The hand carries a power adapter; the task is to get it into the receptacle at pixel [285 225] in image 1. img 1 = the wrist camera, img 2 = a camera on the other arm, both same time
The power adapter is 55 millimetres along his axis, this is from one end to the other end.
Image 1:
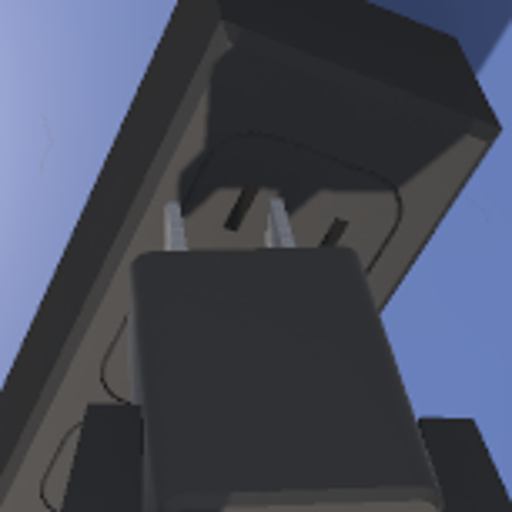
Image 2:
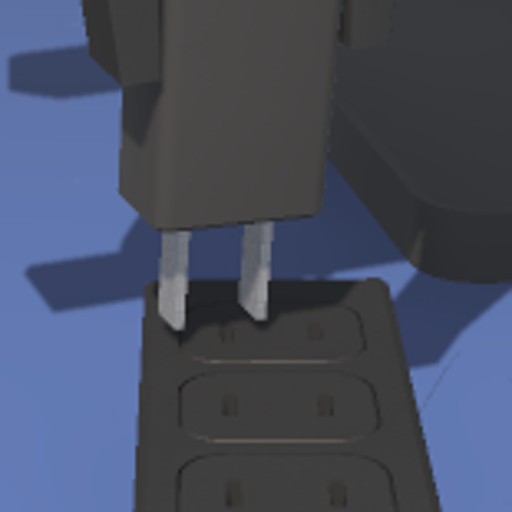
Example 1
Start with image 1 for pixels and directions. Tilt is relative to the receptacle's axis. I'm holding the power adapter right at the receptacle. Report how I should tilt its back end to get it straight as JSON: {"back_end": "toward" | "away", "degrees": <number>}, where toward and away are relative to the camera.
{"back_end": "toward", "degrees": 2}
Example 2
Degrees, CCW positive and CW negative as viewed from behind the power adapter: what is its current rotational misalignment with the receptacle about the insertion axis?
22°
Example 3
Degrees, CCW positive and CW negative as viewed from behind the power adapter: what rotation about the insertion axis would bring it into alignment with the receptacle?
-22°
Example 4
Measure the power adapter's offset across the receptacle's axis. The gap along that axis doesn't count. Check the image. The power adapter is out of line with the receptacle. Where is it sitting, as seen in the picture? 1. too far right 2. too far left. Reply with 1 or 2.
2
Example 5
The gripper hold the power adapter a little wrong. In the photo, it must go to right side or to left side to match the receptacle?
Right side
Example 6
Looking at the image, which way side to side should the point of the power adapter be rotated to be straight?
Right
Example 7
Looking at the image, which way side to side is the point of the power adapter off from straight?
Left
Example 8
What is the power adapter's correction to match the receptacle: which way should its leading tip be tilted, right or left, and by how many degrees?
Right, 2 degrees
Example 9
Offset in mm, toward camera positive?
4 mm
